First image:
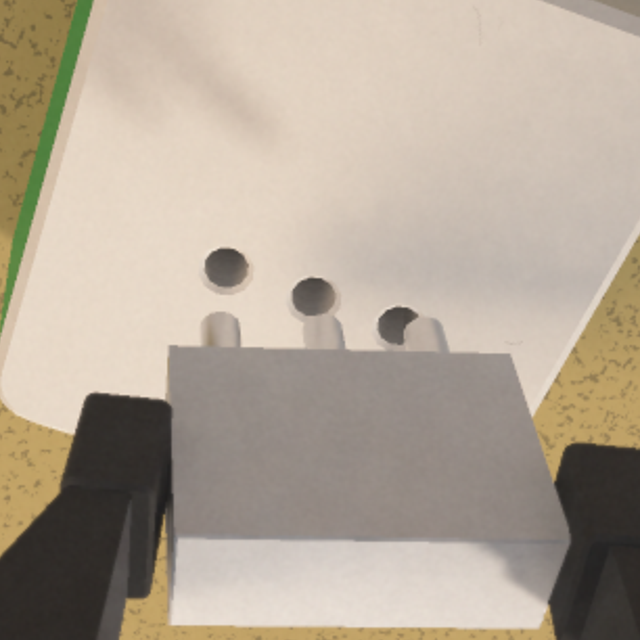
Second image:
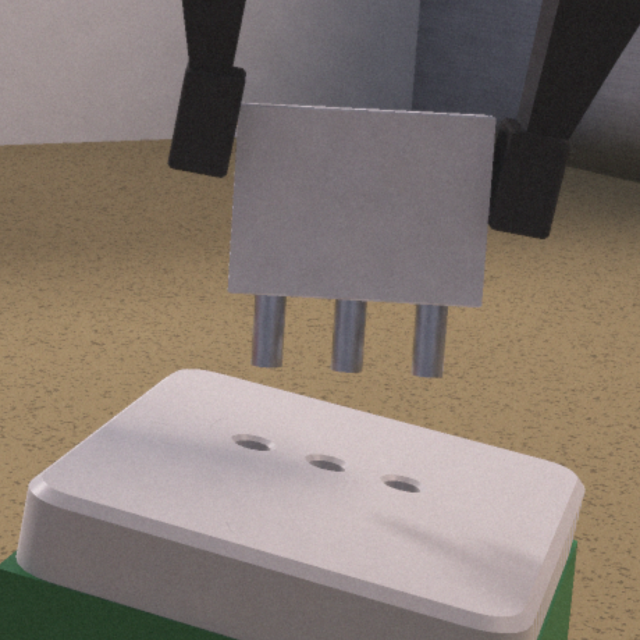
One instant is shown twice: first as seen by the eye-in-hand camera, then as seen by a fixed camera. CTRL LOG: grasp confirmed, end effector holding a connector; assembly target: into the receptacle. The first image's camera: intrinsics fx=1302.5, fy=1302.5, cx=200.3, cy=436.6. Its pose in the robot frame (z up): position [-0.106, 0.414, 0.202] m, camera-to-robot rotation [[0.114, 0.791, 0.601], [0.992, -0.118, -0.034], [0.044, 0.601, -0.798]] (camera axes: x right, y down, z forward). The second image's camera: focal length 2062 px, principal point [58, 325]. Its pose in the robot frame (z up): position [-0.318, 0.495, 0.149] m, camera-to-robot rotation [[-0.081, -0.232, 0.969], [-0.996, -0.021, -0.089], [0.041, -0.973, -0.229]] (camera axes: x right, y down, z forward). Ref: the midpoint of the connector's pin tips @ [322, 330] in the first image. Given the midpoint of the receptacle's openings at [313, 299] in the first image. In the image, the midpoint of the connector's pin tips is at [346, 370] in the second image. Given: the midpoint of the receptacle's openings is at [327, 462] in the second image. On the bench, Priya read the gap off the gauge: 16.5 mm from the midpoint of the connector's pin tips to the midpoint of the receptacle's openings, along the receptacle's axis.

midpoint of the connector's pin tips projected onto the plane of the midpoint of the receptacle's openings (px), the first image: [323, 265]

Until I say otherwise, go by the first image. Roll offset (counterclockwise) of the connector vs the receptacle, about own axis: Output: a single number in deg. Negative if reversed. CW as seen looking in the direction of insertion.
+14

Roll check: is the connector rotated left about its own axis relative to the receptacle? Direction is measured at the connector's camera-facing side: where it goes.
yes
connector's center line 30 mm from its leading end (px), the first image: [353, 516]

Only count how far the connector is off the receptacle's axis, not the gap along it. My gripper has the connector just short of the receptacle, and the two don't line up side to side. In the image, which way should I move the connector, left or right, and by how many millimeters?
Left, 1 mm

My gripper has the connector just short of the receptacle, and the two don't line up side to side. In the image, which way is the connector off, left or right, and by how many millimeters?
Right, 1 mm
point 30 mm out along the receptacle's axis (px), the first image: [310, 429]

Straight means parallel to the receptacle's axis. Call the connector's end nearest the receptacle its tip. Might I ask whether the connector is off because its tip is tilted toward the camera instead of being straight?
Yes

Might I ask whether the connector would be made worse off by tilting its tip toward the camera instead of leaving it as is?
Yes
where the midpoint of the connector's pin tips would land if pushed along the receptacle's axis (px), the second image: [324, 472]
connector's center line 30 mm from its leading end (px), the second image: [360, 170]

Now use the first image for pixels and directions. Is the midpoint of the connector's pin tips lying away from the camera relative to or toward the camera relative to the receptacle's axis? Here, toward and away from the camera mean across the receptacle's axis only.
toward
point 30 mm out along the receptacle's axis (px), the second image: [367, 277]

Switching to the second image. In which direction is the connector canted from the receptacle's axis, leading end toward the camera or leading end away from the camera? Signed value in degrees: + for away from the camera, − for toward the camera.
-7
